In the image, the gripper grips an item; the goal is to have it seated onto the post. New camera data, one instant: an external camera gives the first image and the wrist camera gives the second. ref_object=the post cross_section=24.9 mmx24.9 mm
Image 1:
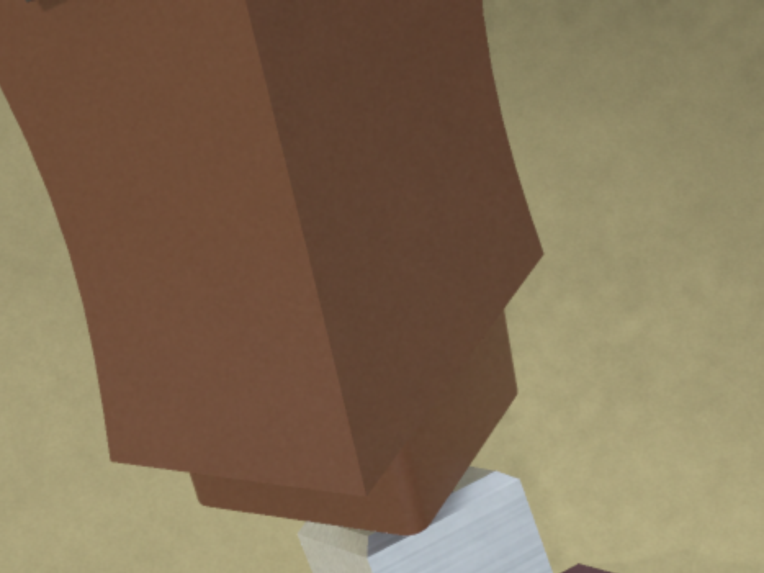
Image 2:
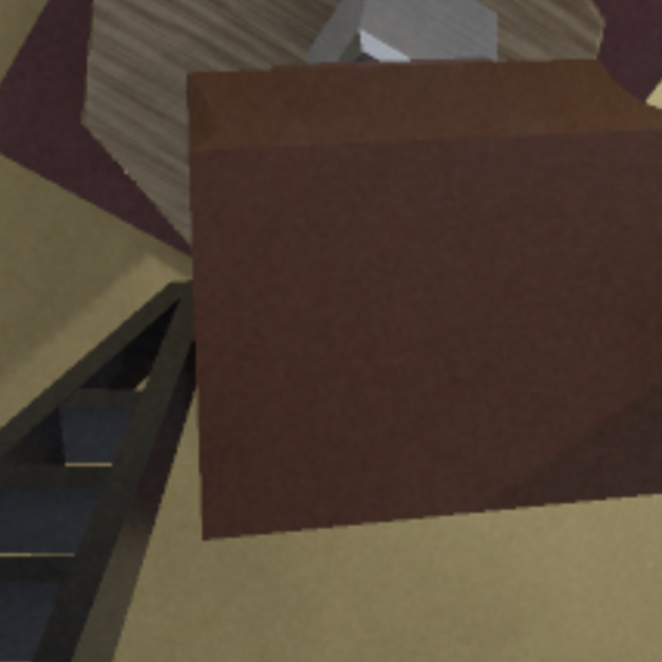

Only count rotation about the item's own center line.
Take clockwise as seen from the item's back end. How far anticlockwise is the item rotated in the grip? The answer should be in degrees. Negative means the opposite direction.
2
